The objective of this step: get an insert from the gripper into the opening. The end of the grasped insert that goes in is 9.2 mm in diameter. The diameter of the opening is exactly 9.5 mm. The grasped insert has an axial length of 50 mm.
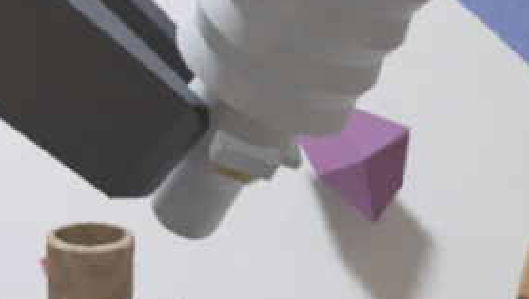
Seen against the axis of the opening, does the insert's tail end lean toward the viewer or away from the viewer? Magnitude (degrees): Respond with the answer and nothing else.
28° toward
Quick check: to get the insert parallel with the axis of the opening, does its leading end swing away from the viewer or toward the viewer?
toward
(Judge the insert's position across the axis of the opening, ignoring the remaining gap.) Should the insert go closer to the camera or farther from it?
Farther
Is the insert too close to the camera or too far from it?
Too close
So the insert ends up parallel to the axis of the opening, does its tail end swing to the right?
no
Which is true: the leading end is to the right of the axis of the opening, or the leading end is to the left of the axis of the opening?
right
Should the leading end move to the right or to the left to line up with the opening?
left
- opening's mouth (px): x=90, y=234
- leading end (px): x=184, y=213
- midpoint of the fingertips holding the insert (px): x=204, y=161
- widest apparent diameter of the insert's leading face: 69 px
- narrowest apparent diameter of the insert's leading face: 45 px
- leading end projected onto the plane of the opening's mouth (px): x=182, y=246
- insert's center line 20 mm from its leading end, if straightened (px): x=189, y=54
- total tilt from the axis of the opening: 34°
